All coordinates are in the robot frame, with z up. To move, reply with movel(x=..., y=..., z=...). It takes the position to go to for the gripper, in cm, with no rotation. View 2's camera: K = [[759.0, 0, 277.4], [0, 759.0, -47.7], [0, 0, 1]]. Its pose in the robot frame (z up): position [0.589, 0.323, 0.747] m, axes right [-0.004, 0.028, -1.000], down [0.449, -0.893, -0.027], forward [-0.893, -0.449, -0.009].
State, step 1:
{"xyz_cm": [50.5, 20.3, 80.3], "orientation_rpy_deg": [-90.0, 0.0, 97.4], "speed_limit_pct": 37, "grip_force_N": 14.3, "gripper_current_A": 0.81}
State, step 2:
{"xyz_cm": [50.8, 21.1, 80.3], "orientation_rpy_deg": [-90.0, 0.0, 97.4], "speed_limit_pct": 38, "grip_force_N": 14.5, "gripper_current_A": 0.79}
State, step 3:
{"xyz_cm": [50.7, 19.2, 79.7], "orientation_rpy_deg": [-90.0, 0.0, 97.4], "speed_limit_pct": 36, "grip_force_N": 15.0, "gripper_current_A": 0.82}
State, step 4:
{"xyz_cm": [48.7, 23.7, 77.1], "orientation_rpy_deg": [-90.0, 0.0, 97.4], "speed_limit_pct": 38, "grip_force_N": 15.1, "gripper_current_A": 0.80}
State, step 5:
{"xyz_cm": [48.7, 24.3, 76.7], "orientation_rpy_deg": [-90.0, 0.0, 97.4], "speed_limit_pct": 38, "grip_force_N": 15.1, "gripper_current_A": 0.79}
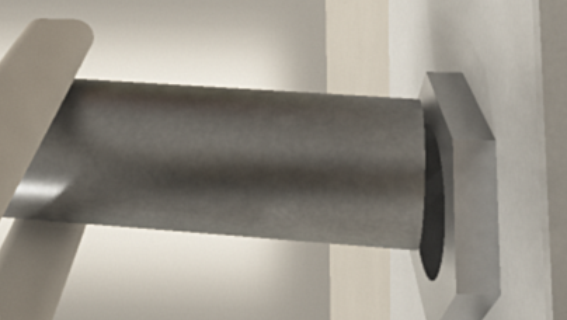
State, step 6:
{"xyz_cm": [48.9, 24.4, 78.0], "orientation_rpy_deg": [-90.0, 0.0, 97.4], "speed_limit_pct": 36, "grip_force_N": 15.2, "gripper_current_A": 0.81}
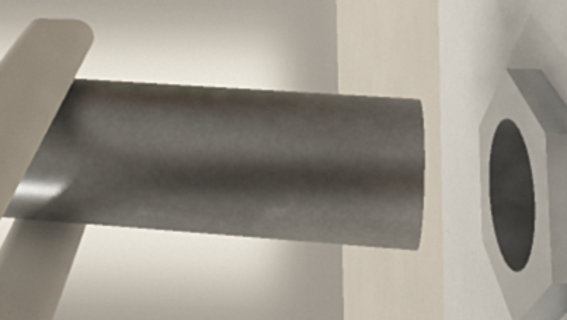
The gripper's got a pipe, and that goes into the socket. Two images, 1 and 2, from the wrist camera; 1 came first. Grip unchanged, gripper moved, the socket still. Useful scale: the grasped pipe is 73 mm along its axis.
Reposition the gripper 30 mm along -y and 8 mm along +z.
movel(x=48.9, y=21.4, z=78.8)
